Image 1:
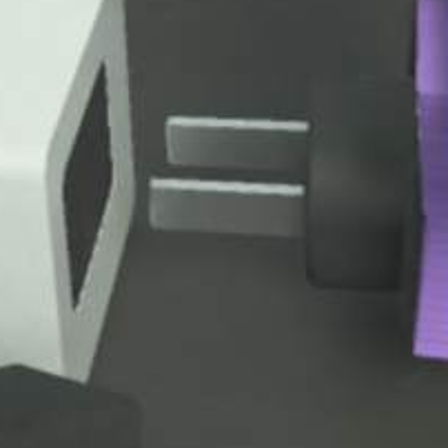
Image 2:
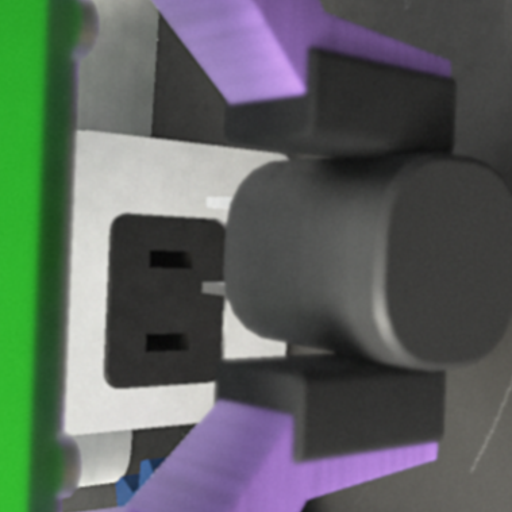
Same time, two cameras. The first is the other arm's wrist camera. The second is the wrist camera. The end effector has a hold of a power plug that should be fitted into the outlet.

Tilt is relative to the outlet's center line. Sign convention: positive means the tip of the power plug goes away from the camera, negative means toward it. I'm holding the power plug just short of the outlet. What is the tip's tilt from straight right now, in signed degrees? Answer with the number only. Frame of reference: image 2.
2.3
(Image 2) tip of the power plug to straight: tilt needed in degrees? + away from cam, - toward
-2.3°
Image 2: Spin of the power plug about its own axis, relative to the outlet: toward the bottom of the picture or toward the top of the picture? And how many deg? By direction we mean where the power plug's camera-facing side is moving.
0.0°
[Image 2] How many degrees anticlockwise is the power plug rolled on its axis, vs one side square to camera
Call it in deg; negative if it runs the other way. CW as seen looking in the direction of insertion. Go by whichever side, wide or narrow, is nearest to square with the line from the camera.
1.6
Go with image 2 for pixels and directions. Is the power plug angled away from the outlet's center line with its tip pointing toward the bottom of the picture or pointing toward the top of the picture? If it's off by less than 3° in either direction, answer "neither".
neither
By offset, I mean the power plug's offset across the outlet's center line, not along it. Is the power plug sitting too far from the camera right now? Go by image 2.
Yes
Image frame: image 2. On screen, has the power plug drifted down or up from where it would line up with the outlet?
Up
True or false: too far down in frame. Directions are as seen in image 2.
False
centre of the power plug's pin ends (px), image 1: [159, 171]
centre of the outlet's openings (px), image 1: [90, 181]
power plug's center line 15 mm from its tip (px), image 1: [281, 177]
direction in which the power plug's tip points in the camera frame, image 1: [-0.97, -0.02, 0.25]
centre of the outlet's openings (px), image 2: [169, 300]
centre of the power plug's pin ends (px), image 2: [221, 245]
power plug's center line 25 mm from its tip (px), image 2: [320, 252]
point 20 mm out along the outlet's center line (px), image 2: [244, 310]
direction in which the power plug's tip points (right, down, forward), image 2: [-0.65, -0.04, 0.76]
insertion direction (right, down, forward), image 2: [-0.68, -0.03, 0.73]
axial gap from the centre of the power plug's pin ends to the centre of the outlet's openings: 7 mm
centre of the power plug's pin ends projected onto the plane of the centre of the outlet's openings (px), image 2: [197, 244]
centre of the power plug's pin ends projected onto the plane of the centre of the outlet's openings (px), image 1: [106, 167]
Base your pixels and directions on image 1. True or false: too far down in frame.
False
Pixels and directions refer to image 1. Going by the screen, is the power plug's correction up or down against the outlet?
The correction is down on the screen.
